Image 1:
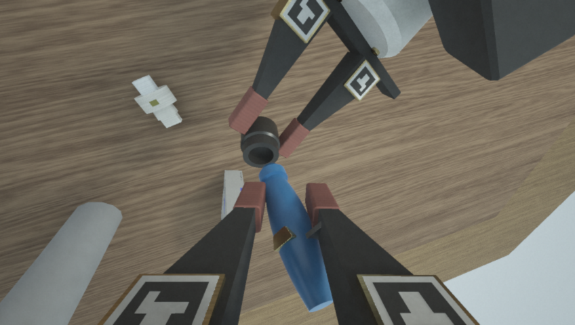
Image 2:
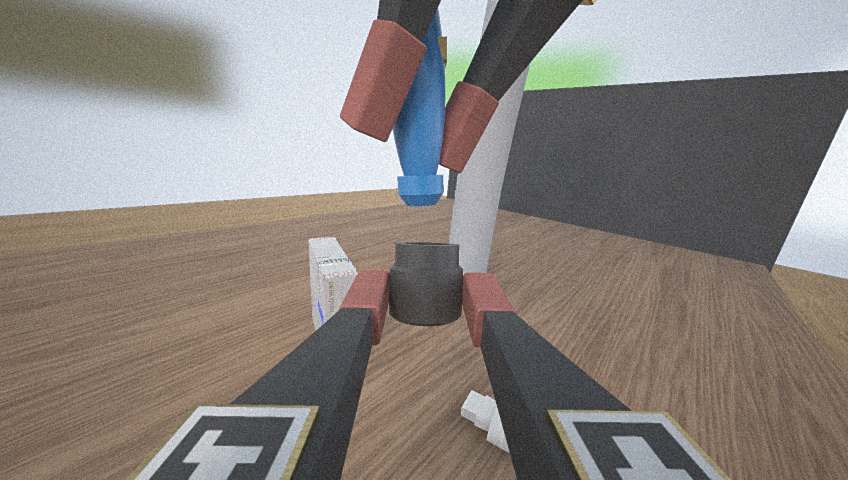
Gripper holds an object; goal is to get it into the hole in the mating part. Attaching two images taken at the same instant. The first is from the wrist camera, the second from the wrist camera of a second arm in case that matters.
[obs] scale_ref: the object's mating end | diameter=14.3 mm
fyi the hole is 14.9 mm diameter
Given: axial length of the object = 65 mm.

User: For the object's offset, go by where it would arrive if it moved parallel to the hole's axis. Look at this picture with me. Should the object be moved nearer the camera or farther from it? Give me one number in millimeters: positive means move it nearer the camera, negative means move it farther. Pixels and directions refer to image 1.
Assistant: -2 mm
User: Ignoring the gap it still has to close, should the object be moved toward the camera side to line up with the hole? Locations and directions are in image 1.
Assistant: No
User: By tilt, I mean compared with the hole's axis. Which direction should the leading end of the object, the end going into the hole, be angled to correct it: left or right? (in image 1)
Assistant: right
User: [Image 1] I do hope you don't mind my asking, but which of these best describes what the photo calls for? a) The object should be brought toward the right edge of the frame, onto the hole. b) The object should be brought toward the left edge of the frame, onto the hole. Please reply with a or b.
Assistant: b
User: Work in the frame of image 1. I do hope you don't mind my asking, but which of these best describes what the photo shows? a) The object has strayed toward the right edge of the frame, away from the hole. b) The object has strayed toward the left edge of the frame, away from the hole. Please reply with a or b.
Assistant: a
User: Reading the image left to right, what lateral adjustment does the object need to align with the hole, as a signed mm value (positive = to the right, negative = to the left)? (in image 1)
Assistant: -5 mm
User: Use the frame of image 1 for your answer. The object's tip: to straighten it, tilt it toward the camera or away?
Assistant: Toward, by 5°.
